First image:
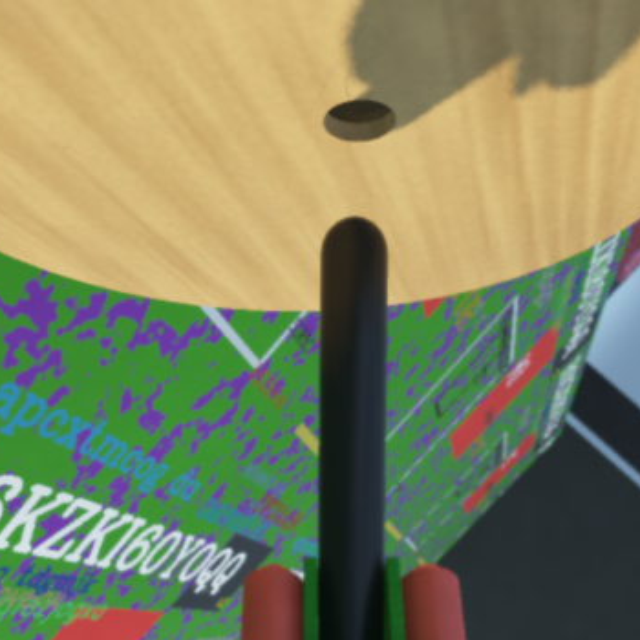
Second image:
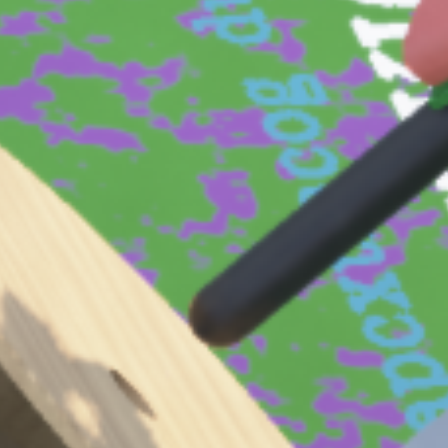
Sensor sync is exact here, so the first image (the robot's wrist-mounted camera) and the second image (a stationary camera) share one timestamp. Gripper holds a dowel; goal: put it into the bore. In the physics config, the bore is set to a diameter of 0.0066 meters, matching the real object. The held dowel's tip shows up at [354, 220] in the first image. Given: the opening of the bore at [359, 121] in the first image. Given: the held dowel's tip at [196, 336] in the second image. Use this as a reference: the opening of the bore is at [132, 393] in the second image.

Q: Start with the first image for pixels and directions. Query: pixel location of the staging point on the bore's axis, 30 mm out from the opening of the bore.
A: [357, 459]

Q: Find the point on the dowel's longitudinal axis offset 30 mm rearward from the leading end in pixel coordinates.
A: [351, 544]

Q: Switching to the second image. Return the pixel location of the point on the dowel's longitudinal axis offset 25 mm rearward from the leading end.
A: [399, 167]

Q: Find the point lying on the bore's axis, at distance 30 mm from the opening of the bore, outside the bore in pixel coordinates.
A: [370, 184]

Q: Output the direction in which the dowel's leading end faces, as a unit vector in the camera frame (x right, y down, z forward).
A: [-0.73, 0.60, 0.33]

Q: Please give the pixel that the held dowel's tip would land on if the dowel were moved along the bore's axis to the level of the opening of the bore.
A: [133, 391]

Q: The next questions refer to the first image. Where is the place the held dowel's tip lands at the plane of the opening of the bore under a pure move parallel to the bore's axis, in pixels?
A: [354, 128]

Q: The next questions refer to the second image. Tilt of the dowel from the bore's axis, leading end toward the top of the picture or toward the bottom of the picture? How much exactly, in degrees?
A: up, 2°

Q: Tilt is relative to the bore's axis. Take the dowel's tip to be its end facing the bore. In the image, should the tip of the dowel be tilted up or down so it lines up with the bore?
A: down

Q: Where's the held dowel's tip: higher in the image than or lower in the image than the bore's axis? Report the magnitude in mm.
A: higher, 0.1 mm

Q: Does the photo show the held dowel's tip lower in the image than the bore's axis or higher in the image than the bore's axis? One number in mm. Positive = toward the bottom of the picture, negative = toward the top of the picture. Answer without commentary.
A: -0.1

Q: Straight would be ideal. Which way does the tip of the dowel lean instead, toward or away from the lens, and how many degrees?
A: Away from the lens, 2°

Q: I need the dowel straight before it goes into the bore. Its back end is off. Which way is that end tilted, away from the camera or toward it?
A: Toward the camera.

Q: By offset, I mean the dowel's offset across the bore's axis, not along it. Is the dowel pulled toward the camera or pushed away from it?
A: pushed

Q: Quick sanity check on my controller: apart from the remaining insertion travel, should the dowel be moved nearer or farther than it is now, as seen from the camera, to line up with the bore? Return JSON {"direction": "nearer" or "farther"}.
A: {"direction": "nearer"}
